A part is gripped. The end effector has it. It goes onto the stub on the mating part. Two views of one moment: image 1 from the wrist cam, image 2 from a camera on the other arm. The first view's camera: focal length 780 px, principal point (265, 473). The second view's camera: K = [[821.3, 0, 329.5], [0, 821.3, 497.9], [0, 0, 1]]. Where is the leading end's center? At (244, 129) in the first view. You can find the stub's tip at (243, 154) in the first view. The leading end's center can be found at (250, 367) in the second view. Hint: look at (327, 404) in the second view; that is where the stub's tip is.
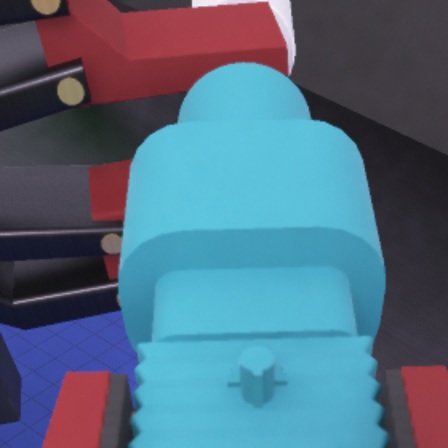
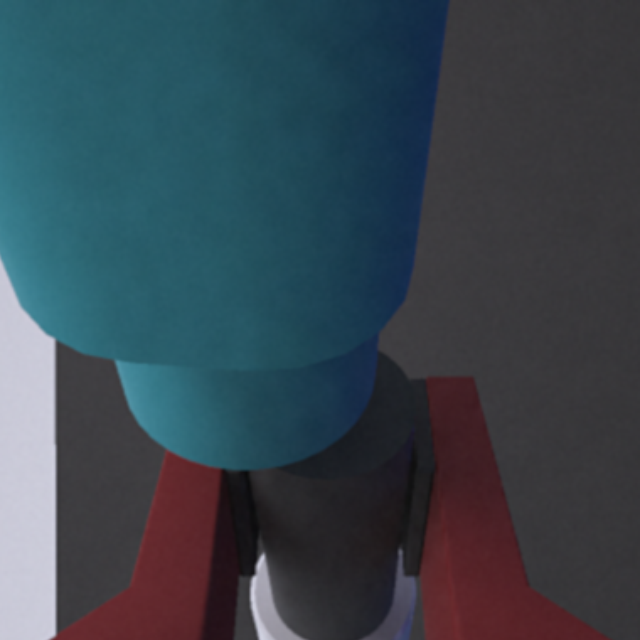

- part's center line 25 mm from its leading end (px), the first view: (248, 213)
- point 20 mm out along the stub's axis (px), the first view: (244, 214)
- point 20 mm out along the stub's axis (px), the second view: (322, 249)
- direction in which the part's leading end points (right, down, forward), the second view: [-0.02, 0.53, 0.85]
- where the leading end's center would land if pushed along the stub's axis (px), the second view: (255, 398)
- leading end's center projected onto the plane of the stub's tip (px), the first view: (244, 116)

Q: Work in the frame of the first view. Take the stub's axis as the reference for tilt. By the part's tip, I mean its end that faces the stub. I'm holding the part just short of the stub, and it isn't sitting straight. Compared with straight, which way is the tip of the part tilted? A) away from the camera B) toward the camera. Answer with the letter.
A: B

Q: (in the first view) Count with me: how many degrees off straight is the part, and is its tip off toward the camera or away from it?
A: 2 degrees, toward the camera.

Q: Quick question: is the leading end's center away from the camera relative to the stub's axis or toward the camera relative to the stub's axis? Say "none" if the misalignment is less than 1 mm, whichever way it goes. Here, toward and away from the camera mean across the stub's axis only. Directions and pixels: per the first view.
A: toward

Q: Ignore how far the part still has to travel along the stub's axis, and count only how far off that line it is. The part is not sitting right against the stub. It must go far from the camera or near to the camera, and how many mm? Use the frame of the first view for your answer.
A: Far from the camera, by 7.3 mm.

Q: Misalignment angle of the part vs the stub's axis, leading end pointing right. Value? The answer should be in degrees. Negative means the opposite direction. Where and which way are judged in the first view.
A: -1

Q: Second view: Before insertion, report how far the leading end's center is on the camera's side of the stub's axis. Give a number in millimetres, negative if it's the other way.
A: -1.6
